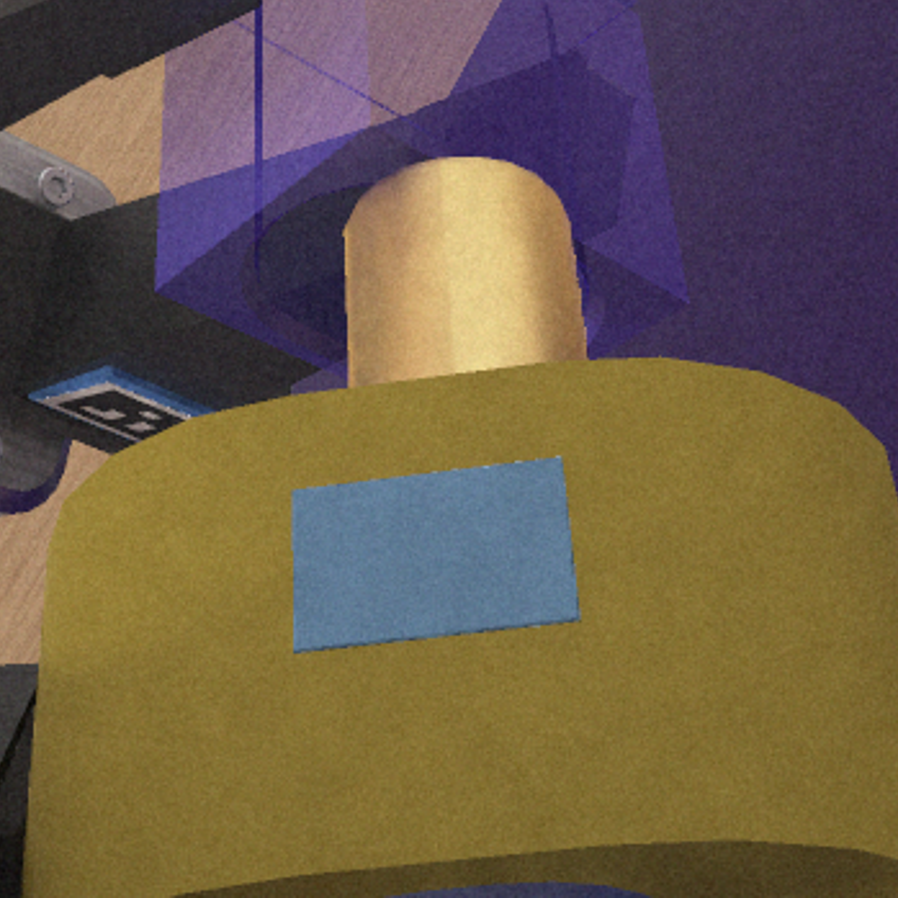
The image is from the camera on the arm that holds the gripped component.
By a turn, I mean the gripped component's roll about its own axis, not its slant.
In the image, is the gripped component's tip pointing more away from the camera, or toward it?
Away

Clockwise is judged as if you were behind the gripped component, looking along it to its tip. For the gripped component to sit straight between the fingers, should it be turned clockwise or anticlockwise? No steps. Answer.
Clockwise
